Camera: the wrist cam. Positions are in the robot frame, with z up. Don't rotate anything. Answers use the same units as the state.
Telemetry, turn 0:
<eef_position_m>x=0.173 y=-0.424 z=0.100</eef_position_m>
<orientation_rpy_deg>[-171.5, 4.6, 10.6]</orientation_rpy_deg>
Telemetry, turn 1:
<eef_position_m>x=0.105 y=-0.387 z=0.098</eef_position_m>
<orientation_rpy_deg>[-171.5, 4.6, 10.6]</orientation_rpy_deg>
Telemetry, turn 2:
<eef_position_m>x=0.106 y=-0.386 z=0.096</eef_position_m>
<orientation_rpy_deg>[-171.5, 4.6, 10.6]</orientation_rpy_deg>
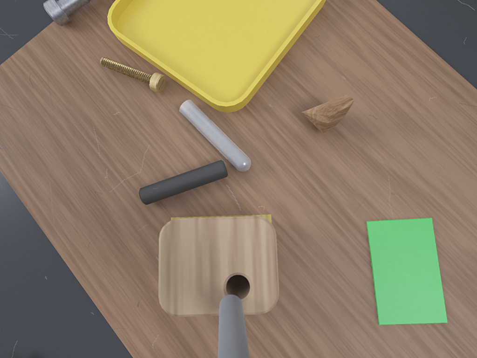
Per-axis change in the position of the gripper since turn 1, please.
x=0.001 y=0.001 z=-0.002

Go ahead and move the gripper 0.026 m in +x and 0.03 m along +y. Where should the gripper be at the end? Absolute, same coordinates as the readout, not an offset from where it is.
x=0.132 y=-0.356 z=0.096
